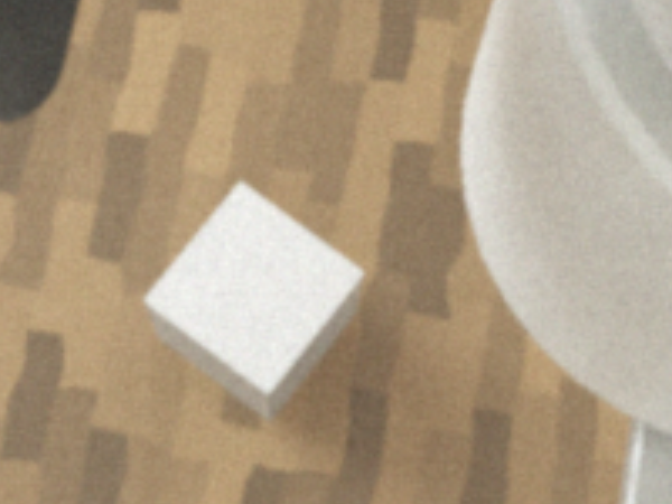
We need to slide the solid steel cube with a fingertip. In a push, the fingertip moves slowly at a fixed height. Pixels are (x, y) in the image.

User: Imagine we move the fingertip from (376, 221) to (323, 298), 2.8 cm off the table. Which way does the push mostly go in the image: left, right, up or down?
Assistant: down

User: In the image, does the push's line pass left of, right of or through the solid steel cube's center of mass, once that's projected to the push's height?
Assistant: Right of it

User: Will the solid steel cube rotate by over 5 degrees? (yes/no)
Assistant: yes
